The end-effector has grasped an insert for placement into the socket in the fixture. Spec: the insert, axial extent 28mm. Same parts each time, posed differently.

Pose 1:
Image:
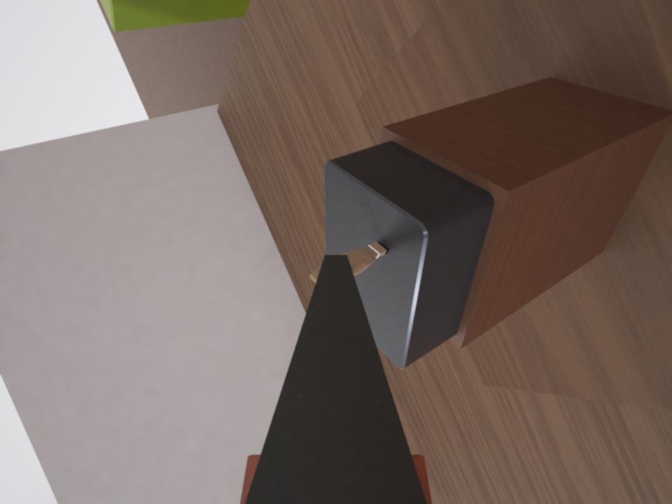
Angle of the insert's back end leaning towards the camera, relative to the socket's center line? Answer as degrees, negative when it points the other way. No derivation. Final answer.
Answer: 0

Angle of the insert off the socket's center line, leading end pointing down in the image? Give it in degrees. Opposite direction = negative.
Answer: 0
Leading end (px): (381,249)

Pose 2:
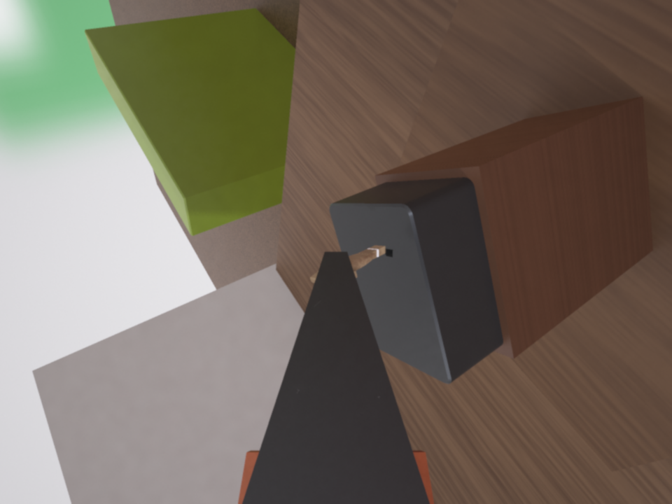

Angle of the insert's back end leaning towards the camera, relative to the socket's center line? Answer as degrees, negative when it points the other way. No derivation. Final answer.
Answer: 0

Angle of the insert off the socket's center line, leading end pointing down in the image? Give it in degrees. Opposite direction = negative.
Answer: 1
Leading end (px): (381,249)

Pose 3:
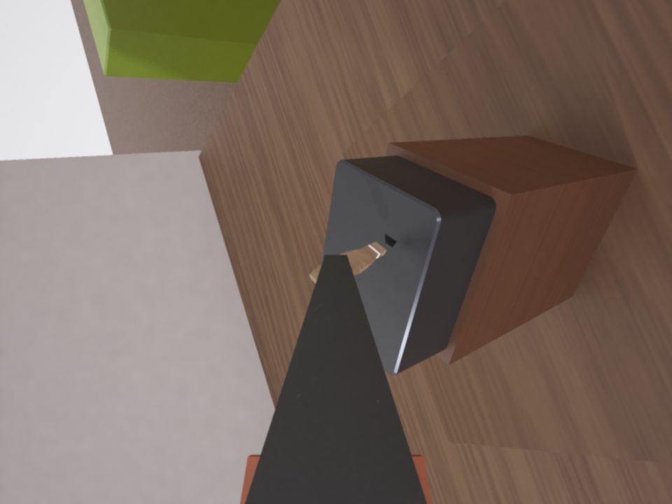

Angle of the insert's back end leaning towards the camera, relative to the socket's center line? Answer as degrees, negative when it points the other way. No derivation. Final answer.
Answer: -9

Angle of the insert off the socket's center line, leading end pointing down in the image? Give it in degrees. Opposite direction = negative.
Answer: -9
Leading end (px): (381,249)

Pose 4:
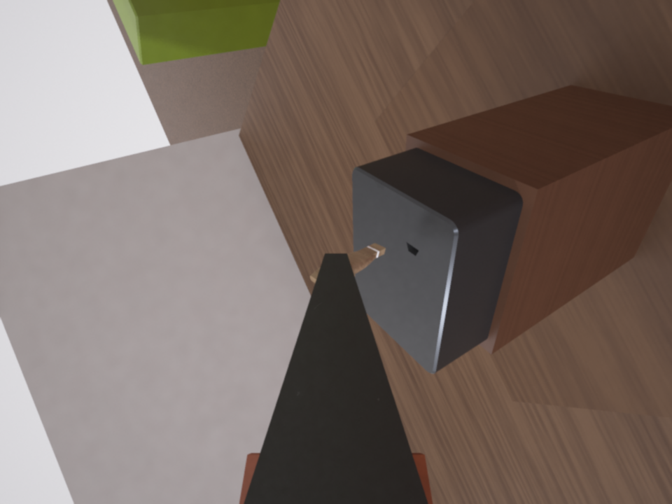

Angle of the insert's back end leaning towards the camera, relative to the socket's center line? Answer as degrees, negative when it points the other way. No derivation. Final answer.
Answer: 2

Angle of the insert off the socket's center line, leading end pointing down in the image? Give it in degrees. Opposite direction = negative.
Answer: -2
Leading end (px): (380,248)

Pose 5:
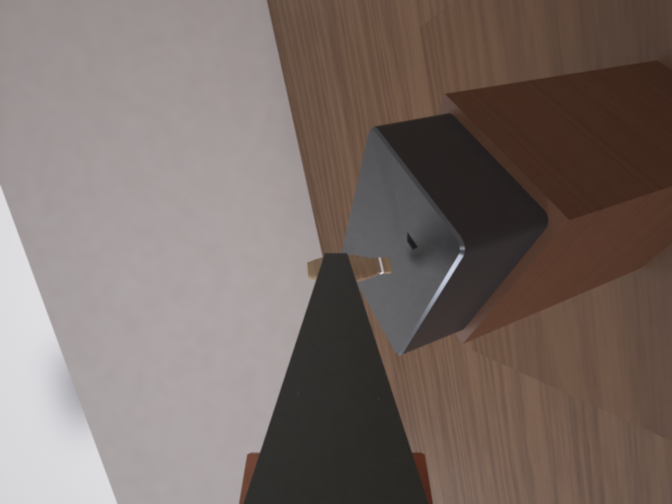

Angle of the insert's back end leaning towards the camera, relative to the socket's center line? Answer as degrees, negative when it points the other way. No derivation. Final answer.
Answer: -10

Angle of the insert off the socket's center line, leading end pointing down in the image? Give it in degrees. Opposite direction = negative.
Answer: 14
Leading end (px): (390,266)

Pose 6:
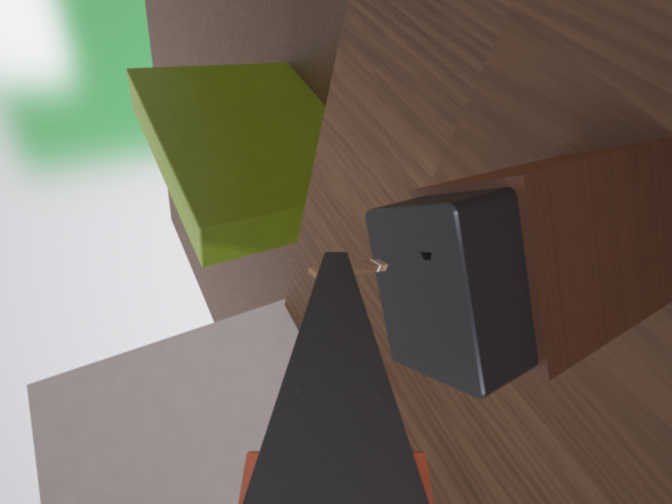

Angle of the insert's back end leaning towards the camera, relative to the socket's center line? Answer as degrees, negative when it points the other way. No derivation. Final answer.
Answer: 3

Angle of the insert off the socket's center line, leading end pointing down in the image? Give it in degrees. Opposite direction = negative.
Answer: 10
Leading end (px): (383,265)

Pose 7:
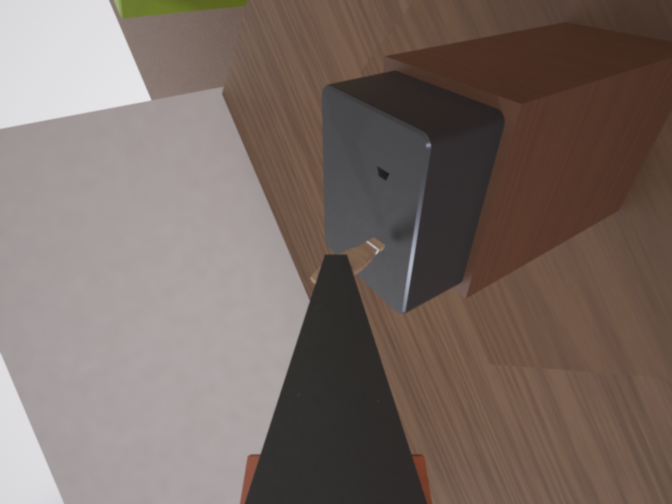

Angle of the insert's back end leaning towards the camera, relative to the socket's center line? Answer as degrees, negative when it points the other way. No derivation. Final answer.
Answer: 0

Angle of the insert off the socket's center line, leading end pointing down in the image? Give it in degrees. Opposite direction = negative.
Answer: -6
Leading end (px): (379,244)
